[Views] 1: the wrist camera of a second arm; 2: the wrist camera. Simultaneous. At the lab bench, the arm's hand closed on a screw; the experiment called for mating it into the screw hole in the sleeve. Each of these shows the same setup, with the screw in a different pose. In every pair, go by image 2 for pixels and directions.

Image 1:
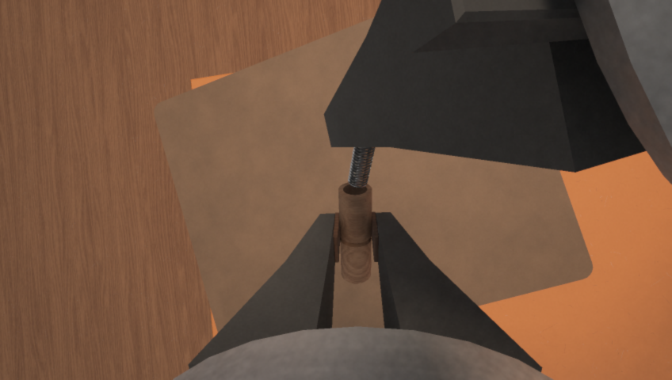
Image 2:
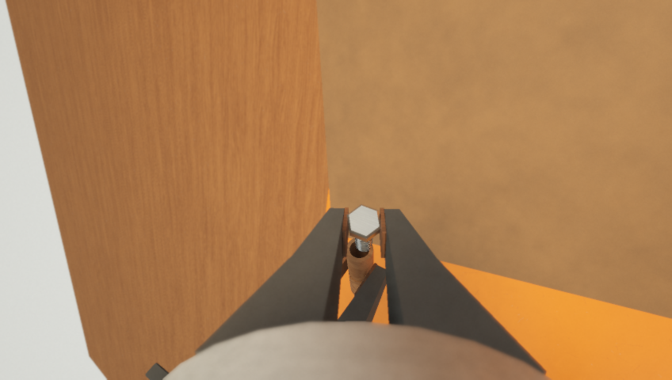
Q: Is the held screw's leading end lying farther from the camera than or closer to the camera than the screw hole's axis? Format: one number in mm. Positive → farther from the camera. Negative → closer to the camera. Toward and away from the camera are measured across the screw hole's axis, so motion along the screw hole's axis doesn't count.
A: 1.5
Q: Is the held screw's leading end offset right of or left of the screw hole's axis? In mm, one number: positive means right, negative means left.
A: 2.2
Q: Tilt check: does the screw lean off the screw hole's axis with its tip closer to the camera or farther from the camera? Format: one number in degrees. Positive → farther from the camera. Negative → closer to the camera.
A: 15

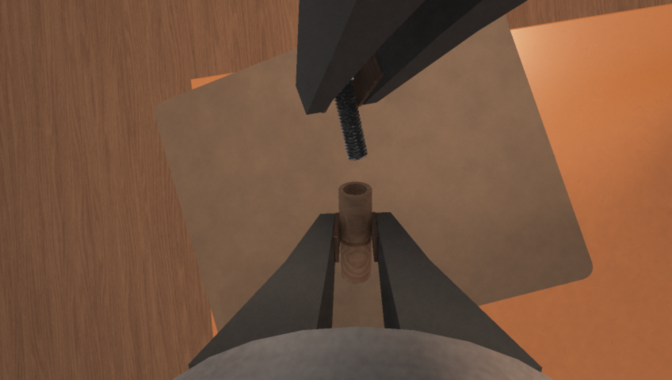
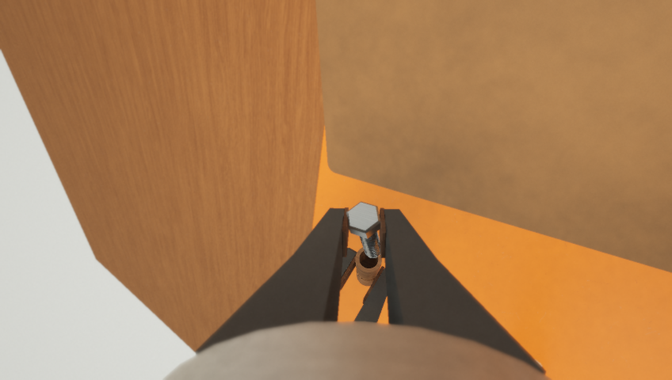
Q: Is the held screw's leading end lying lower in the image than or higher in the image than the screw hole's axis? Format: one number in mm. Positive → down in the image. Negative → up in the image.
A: -0.9
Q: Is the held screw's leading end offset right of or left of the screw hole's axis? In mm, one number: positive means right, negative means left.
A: 2.0
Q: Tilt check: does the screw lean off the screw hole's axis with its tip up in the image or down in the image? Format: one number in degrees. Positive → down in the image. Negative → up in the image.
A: 9

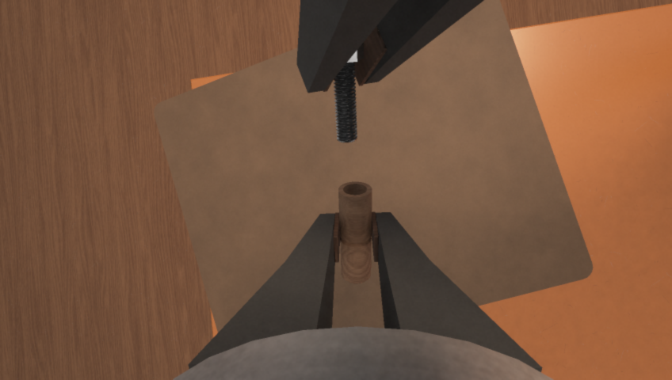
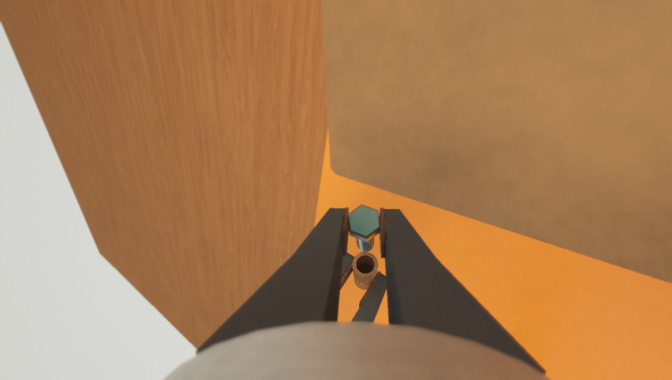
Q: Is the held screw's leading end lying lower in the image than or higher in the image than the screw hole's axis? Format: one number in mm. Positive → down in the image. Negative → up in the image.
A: -5.4
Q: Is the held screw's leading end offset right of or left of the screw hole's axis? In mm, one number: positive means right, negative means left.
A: 0.3
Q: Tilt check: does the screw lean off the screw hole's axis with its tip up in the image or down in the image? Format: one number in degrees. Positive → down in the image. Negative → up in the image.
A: 0

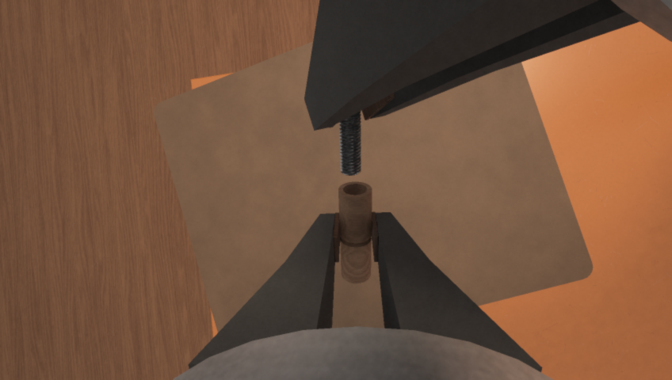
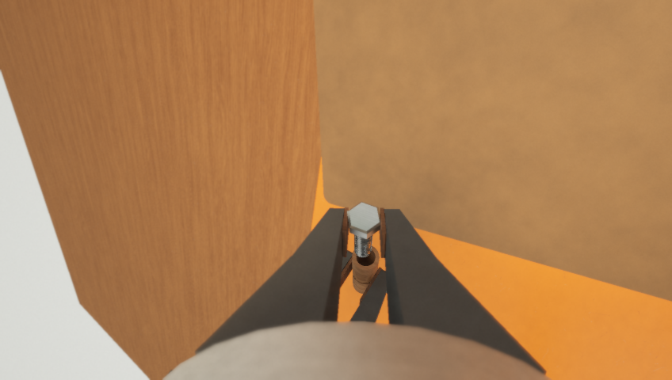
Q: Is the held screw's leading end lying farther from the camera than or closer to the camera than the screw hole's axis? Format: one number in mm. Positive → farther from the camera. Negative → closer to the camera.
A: 0.3
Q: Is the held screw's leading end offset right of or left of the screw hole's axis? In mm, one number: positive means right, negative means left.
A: -1.6
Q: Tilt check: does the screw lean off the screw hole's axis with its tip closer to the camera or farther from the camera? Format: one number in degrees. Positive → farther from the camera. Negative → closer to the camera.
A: 0

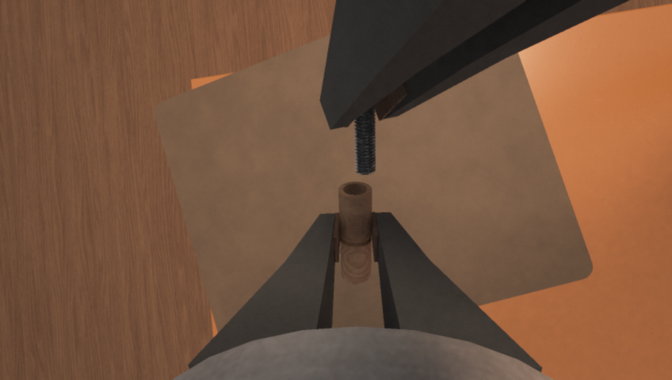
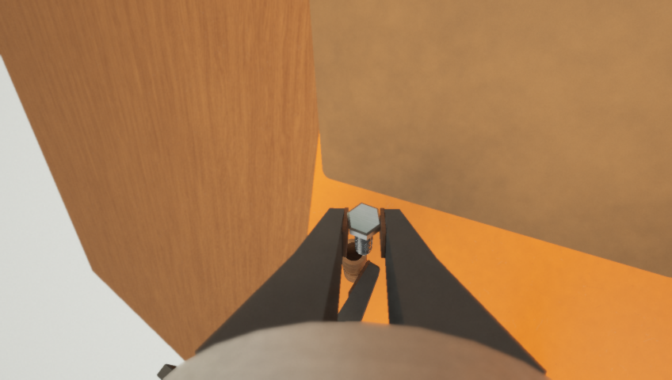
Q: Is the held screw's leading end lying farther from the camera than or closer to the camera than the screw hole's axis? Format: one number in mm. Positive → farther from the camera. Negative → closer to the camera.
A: -0.1
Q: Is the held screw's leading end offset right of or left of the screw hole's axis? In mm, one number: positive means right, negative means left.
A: 4.8
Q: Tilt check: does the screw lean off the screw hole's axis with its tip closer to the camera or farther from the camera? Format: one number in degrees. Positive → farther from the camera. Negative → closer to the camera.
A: -3
